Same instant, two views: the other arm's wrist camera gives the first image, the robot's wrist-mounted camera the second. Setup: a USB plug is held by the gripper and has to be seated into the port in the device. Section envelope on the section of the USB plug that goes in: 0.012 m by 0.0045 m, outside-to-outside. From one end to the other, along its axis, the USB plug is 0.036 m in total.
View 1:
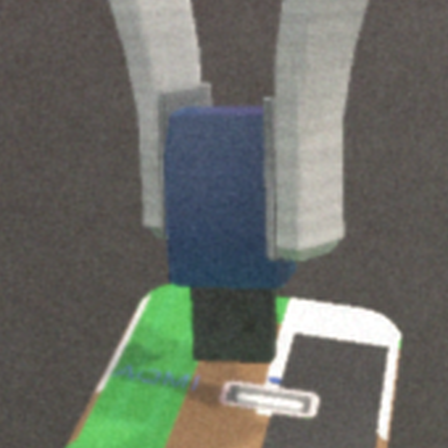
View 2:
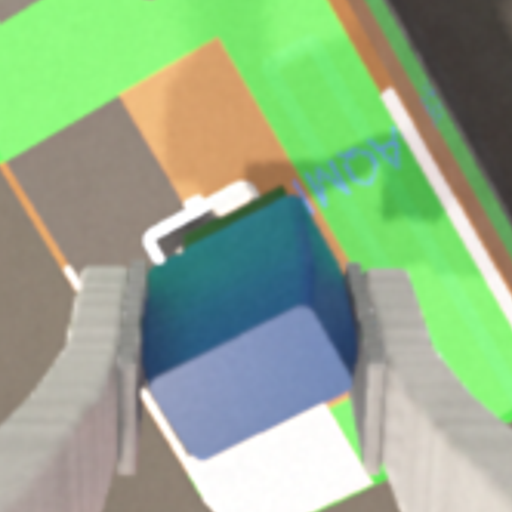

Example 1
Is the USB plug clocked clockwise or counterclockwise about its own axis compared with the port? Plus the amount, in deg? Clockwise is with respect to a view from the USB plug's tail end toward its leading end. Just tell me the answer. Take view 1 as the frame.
3 deg clockwise
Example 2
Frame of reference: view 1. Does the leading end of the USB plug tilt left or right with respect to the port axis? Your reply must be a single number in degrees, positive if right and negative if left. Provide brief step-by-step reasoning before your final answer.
Leading end at (235, 358)
30 mm back along its center line: (228, 155)
If it were straight, that would be at (252, 168)
The difference has a component of 26.1 px left
At about 7.21 px/mm, that's 26.1 / 7.21 = 3.6 mm
Its tail end leans asin(3.6 / 30) = 7° that way, so its leading end points right
Answer: 7
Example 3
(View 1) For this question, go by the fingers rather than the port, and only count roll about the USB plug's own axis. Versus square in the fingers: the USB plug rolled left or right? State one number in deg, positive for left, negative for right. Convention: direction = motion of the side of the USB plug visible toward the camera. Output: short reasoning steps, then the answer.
Across its leading end, its midline runs from (196, 357) to (275, 360)
Square in the fingers, that would run from (206, 351) to (266, 366)
So it's rolled about 30° right
Answer: -30
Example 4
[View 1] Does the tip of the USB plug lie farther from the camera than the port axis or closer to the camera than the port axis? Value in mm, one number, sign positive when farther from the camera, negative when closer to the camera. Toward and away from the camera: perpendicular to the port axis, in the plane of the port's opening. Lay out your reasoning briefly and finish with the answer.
View 1: leading end at (235, 358), port at (269, 399)
View 2: leading end at (242, 226), port at (209, 233)
Let g be the gap along the axis, d the offset away from view 1's camera, and s the offset to the right in view 1
s ≈ -5.5 mm
In view 1 it looks 5.4 mm out along the axis: 0.85 g + 0.52 d + 0.01 s = 5.4
In view 2 it looks 2.2 mm across the axis (right is positive): 0.96 d - 0.26 s = 2.2
Solving: g = 5.9 mm, d = 0.8 mm
Answer: 0.8
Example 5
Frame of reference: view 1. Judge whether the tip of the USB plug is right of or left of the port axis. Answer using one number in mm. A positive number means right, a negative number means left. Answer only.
-5.5
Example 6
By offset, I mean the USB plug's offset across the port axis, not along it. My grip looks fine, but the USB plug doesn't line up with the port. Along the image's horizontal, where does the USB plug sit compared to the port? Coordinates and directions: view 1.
To the left of it.
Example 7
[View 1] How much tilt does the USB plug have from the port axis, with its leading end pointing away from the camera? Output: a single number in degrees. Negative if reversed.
-12
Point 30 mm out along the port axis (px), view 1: (288, 214)
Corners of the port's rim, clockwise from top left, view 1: (230, 384), (313, 397), (309, 414), (224, 401)
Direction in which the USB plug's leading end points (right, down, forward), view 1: [0.04, 0.96, 0.27]
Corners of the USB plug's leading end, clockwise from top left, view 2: (182, 235), (282, 183), (302, 218), (202, 269)
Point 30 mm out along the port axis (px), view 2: (136, 323)
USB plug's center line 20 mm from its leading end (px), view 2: (246, 304)
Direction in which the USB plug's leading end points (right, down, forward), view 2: [-0.05, -0.33, 0.94]
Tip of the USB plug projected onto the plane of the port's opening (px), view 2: (252, 212)
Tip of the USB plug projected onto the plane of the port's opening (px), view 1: (232, 392)
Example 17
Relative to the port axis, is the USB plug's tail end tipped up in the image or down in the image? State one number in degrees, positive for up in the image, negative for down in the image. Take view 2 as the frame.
-5
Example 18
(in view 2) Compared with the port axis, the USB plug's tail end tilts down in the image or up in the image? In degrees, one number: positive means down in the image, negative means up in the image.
5
